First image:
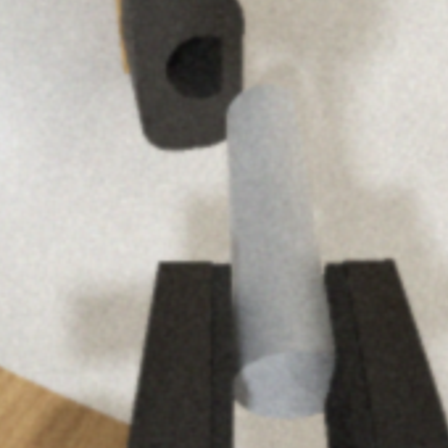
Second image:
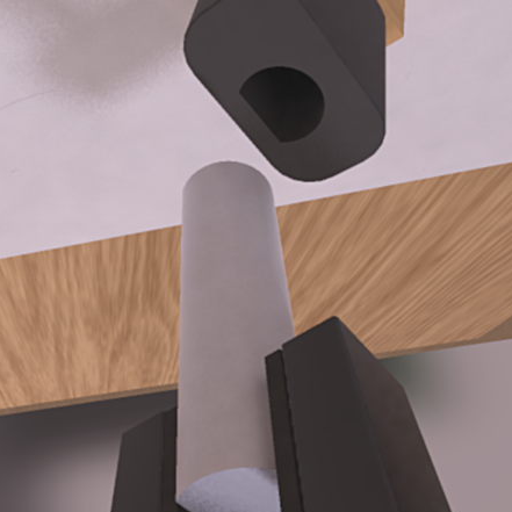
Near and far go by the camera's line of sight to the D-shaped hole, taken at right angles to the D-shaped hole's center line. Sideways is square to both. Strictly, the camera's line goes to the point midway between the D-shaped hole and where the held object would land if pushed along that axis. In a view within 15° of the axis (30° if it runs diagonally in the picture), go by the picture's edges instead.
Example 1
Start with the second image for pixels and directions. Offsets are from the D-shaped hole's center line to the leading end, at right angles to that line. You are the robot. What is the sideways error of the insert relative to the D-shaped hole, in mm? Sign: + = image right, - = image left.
-6 mm

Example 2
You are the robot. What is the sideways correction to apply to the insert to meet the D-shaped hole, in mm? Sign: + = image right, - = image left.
+6 mm

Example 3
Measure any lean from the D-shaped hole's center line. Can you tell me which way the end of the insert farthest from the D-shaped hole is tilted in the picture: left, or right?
Right

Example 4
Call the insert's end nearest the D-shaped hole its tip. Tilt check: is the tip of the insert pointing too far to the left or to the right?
left

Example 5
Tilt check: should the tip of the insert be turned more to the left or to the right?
right

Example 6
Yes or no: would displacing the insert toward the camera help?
Yes

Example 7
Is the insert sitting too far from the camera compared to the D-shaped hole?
Yes

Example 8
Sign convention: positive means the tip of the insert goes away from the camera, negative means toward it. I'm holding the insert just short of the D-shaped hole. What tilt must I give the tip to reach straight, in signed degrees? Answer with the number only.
-8

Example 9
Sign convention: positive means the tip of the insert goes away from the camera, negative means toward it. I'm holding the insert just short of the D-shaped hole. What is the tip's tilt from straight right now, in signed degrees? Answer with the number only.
8

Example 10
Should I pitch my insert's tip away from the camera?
No.
